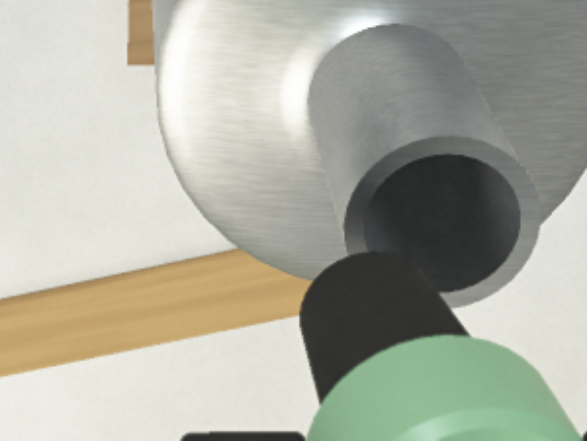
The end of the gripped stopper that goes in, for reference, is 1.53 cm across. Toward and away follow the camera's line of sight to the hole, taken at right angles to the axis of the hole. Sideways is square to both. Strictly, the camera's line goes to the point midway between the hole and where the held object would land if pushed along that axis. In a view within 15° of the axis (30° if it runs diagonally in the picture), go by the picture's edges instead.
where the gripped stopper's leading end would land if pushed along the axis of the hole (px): [351, 256]
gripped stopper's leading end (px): [367, 312]
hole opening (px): [442, 225]
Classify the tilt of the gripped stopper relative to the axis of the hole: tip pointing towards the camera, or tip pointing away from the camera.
towards
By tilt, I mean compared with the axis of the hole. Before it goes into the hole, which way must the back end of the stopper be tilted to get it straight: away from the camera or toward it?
The back end must be tilted 2° toward the camera.
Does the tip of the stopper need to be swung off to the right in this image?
Yes.
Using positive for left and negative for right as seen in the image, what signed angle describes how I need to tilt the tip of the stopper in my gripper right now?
-6°
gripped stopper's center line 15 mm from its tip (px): [413, 410]
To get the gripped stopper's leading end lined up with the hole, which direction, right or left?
right
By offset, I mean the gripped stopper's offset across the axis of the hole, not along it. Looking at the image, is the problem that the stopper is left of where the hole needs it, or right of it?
It's left of it.
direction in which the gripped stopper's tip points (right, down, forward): [-0.11, -0.33, 0.94]
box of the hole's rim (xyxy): [363, 154, 520, 293]
